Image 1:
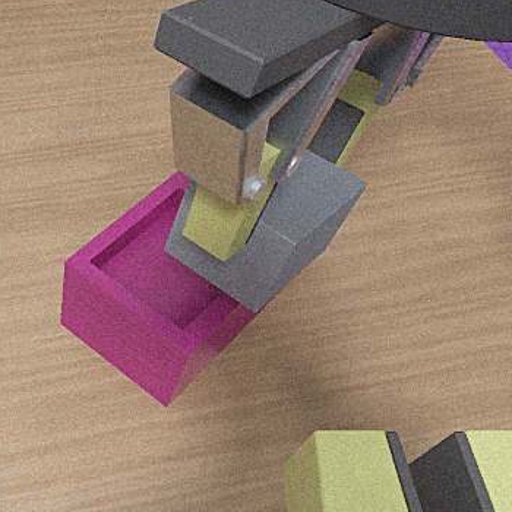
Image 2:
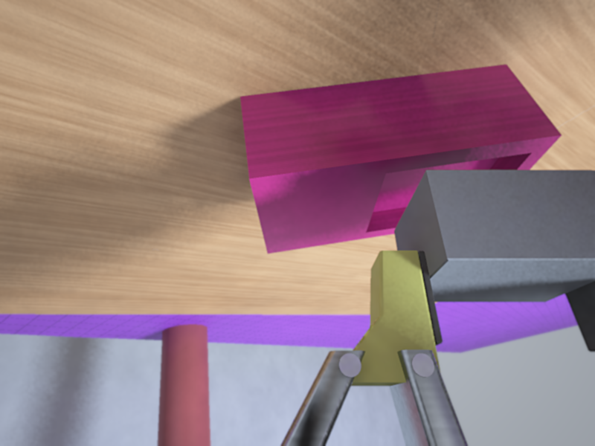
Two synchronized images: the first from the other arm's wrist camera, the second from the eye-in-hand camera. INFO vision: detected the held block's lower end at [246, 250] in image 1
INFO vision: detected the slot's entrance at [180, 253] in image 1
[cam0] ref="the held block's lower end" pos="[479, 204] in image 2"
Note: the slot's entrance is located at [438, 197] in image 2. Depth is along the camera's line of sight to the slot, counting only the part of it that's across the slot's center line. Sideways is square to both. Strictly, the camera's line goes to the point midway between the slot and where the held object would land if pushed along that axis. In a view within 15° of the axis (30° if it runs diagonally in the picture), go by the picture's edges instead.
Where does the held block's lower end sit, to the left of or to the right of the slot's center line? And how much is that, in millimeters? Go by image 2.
Right, 10 mm
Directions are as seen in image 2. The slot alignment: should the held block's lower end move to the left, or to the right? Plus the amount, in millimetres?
Left, 10 mm
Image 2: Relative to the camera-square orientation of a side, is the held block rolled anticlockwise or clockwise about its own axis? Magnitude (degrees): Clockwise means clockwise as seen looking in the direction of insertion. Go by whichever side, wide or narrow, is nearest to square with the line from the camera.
Clockwise, 33°
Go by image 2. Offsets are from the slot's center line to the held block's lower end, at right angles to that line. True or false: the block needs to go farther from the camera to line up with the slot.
True
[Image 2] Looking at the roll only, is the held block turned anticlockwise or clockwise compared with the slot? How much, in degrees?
Clockwise, 1°
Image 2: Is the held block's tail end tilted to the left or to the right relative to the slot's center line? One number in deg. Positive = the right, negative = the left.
-8
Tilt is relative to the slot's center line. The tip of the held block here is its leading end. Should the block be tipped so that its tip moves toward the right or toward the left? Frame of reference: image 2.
Its tip should move toward the left.
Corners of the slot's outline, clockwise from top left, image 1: [88, 261], [179, 187], [270, 245], [183, 330]
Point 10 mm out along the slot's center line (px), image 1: [187, 232]
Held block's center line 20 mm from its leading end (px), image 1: [274, 195]
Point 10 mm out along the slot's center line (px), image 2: [448, 220]
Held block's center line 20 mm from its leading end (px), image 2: [499, 267]
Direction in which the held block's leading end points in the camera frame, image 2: [0.00, -0.87, 0.49]
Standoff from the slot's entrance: 16 mm
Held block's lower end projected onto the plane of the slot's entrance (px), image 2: [457, 163]
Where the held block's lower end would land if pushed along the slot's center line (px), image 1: [231, 284]
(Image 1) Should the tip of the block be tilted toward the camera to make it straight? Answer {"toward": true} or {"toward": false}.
{"toward": false}
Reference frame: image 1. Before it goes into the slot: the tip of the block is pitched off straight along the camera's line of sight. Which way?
Toward the lens
